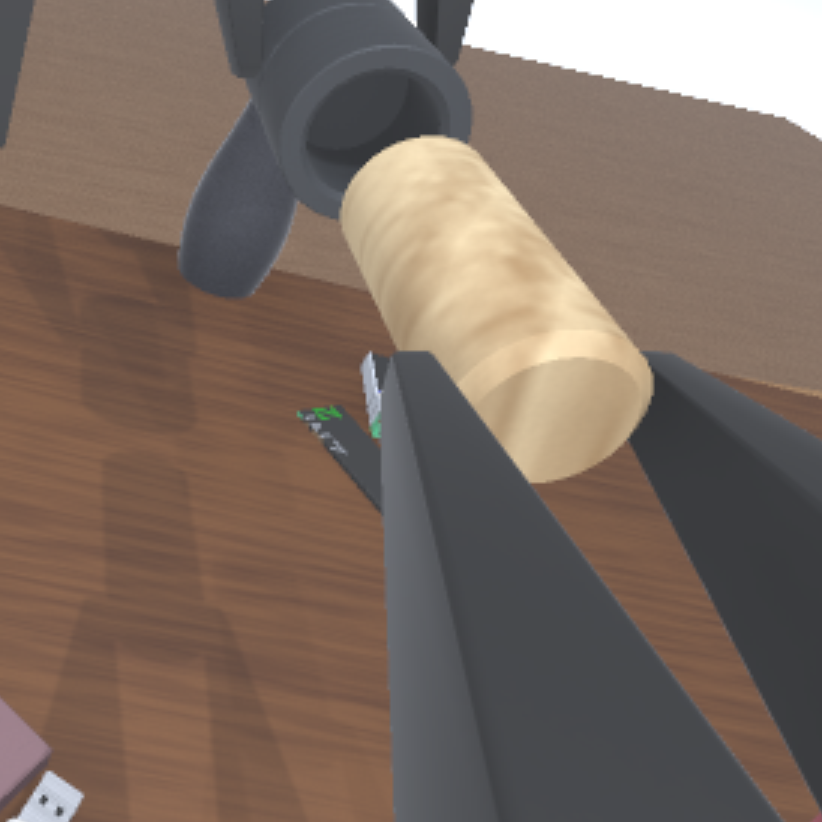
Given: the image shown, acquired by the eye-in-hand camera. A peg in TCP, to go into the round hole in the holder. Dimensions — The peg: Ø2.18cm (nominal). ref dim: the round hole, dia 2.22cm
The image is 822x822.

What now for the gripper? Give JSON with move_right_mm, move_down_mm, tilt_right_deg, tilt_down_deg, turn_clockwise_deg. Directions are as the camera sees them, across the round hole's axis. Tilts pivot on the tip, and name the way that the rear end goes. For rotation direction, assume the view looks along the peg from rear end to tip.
{"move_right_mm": 0.0, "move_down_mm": 0.0, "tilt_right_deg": 0, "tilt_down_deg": 0, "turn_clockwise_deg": 0}
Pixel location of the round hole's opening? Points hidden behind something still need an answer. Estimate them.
[374, 139]
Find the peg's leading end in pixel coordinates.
[411, 198]
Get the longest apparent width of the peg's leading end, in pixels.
128 px
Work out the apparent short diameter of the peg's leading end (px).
98 px
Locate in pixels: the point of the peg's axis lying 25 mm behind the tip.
[468, 290]
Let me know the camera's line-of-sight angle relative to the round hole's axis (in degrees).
29.6°
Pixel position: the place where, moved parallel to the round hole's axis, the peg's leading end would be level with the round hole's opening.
[374, 139]
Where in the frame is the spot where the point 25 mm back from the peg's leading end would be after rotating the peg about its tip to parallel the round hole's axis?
[468, 290]
